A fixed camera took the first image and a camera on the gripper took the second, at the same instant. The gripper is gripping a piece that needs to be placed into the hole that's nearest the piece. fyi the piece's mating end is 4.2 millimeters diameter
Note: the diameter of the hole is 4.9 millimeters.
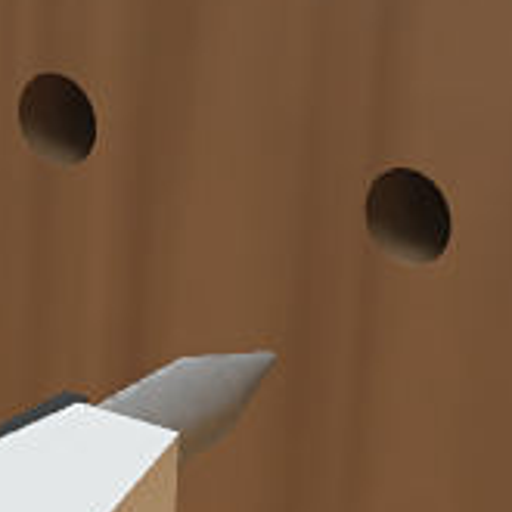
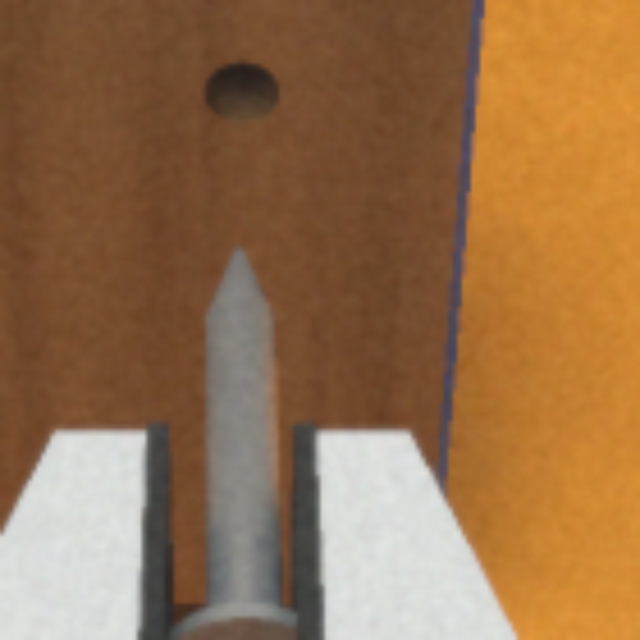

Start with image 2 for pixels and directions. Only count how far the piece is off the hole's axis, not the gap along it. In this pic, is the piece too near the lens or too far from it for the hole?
Too far

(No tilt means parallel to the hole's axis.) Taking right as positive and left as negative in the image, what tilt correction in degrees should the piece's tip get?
2°

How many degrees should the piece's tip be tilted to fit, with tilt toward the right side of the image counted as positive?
2°
